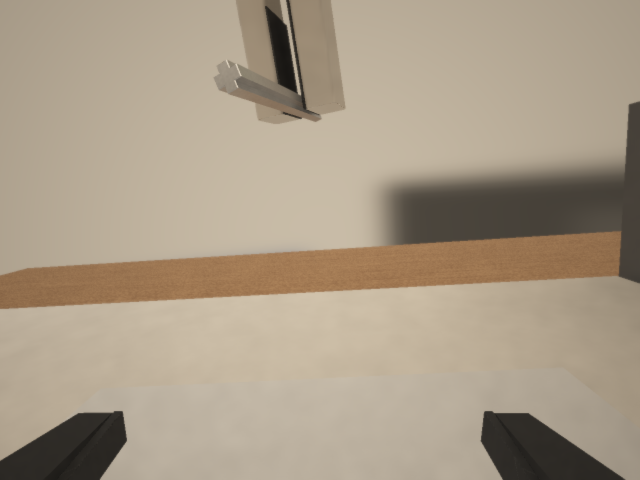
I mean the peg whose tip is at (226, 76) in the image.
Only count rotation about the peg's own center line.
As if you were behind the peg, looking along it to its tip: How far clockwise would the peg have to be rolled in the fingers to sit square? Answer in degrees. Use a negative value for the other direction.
-14
